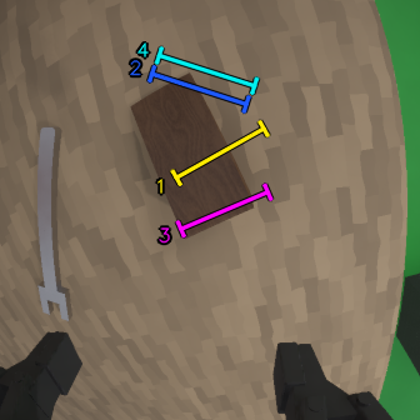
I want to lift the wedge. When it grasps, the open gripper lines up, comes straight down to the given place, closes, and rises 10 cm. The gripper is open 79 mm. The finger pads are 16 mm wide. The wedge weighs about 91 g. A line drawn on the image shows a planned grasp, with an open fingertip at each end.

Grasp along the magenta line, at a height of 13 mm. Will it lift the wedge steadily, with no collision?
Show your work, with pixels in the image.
Open fingertips: [180, 229] and [267, 192]
Way in: clear.
The fingers overlap it by 31 mm from their tips.
Width at the pads: 55 mm
Once gripped, the pads press on it head-on.
Weight: about 91 g
Center of mass: [197, 167], 39 mm horizontally from the middle of where it's gripped
The pads can hold that.
Answer: Yes
